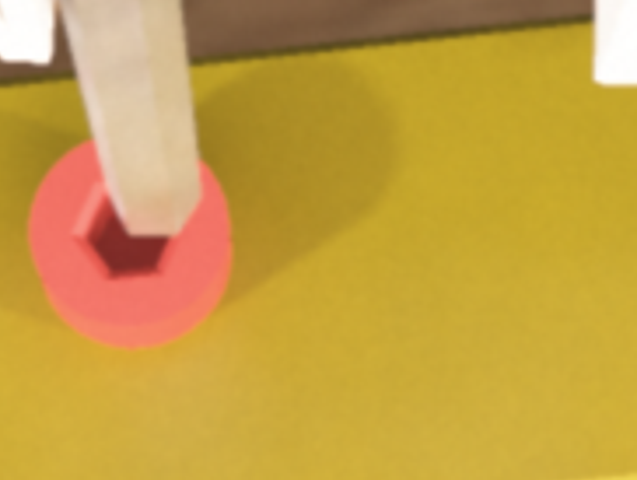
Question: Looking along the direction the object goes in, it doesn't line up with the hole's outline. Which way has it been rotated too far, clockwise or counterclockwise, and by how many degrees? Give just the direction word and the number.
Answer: clockwise 8.7
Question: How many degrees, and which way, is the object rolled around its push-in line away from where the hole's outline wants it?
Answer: 8.7° clockwise.
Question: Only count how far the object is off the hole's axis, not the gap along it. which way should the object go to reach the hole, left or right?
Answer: left
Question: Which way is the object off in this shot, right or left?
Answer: It's off to the right.
